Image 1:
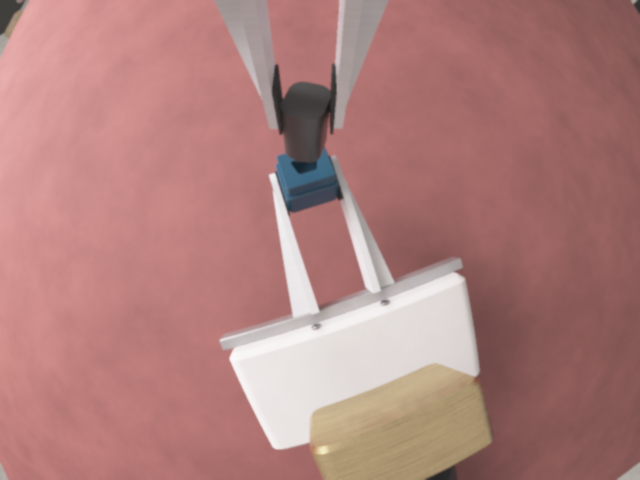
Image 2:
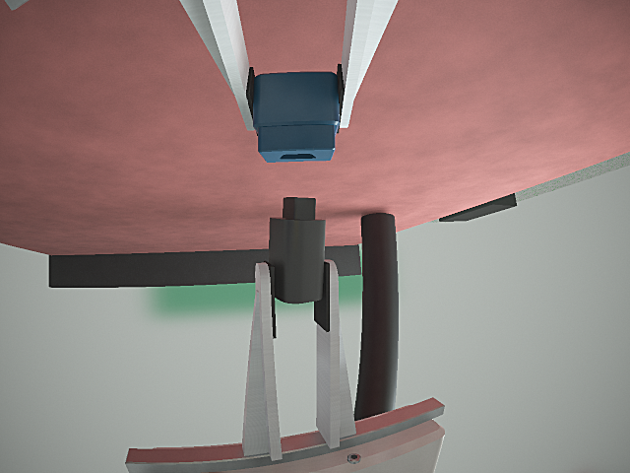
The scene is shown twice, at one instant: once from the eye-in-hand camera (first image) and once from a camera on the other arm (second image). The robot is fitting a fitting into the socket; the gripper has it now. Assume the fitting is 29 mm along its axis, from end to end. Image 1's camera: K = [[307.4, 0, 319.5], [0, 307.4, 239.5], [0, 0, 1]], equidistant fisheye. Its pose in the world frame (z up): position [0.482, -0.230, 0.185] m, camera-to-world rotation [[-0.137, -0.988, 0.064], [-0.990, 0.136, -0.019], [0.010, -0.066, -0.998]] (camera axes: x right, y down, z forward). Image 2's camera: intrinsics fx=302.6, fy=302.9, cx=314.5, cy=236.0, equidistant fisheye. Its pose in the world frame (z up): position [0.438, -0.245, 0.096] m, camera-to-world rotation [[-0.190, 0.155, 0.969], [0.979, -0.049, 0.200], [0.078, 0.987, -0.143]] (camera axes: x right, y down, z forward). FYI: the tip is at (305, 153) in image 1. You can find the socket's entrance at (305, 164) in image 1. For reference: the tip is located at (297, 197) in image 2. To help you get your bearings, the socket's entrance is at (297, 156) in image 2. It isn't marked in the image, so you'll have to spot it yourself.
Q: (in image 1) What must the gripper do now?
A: Tilt the fitting's rear end 3 deg left and 3 deg to the near side, pivoting on its tip. Roll it 56 deg clockwise, as seen from its rear end. Shift the fitting 0.6 mm left and 2.3 mm to the far side. Then slide it straight in.
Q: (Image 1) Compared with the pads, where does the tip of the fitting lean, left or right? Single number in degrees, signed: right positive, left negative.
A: -2
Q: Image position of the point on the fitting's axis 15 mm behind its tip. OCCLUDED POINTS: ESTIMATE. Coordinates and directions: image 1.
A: (306, 128)
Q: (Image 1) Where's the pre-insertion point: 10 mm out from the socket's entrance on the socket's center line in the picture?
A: (304, 152)
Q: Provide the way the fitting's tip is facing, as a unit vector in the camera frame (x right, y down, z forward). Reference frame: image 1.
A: [-0.04, 0.33, 0.94]
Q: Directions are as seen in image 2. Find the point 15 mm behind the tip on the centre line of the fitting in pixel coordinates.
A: (296, 248)
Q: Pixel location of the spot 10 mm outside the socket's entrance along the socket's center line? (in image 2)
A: (298, 188)
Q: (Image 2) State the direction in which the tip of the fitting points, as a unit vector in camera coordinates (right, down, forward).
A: [0.04, -0.99, -0.10]
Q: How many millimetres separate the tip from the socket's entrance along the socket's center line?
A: 12.8 mm
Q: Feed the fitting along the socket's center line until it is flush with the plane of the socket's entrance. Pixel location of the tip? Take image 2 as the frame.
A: (296, 154)
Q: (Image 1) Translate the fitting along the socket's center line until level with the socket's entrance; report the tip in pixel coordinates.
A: (307, 169)
